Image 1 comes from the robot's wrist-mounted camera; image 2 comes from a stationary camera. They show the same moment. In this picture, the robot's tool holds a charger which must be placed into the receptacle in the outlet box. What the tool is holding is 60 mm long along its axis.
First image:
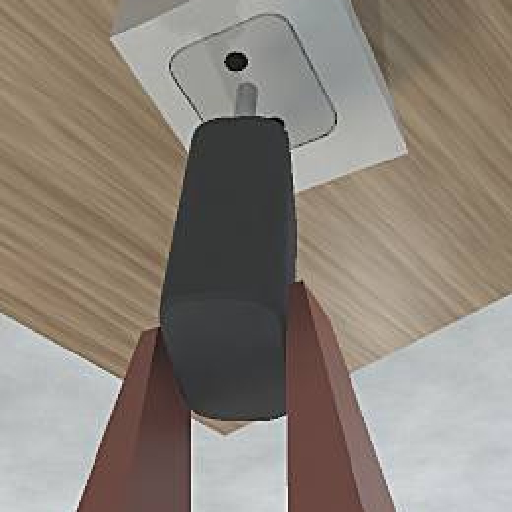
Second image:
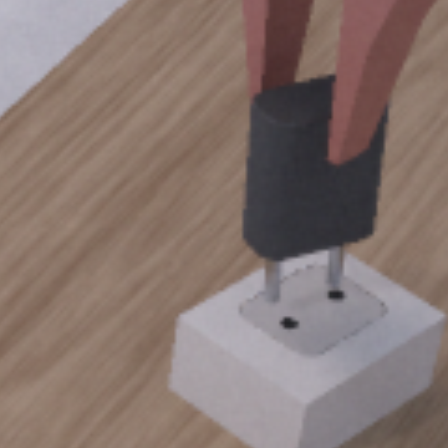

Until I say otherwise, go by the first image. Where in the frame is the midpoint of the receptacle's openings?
(255, 95)

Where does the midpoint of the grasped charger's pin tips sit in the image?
(252, 124)

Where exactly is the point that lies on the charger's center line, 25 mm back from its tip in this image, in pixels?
(244, 206)

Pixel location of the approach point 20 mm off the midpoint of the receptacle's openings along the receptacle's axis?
(257, 151)

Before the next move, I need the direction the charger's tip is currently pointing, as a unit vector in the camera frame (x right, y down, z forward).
[0.07, -0.66, 0.75]

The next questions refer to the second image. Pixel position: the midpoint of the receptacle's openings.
(312, 309)

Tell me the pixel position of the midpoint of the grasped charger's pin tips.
(302, 291)

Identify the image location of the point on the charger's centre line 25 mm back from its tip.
(309, 213)

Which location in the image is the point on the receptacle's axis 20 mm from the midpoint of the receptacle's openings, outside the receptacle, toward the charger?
(323, 250)

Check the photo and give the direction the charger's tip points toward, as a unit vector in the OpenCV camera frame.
[0.02, 0.75, 0.66]

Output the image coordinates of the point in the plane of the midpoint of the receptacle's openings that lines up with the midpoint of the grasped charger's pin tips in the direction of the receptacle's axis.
(299, 309)

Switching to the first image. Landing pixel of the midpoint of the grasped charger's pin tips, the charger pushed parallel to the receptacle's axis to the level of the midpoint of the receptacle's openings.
(251, 108)

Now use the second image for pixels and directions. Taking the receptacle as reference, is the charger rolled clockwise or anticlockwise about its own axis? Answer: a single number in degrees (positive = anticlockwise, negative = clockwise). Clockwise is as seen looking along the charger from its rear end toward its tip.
-20

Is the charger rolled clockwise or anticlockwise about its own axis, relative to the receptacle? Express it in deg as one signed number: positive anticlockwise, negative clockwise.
-20

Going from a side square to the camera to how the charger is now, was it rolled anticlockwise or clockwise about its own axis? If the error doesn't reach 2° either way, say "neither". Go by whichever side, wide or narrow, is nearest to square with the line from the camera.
anticlockwise

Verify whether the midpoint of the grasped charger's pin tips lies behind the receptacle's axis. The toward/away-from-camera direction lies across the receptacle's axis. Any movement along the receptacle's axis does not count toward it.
no

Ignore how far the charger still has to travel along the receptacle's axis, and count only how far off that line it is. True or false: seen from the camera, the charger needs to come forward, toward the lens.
False

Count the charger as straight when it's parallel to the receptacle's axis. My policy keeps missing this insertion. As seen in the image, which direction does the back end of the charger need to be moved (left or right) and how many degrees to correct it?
Right, 4 degrees

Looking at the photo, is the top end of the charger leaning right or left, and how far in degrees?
Left, 4°

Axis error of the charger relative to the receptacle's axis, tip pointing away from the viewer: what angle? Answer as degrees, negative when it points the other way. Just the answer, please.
-3

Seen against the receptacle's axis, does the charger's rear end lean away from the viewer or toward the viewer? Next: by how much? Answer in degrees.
3° away

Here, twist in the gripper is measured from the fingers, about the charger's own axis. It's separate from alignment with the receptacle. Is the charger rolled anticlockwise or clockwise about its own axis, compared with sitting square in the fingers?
clockwise
